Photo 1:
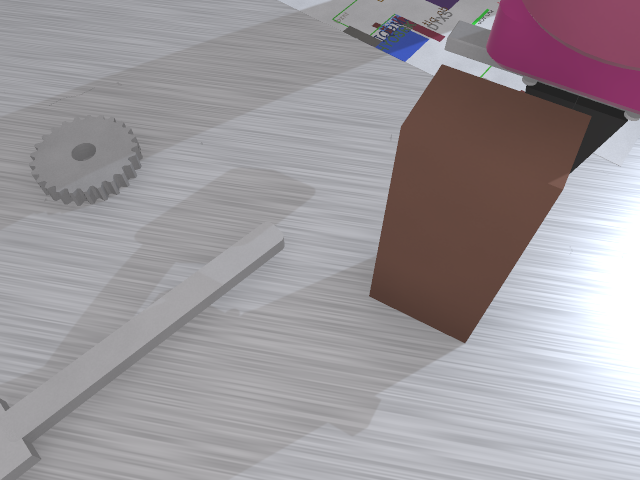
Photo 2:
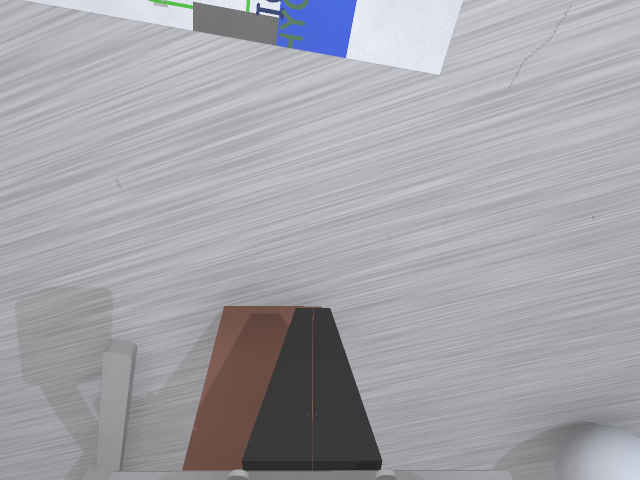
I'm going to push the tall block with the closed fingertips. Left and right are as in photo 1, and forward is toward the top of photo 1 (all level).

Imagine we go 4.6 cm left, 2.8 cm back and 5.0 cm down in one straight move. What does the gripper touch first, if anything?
The tall block
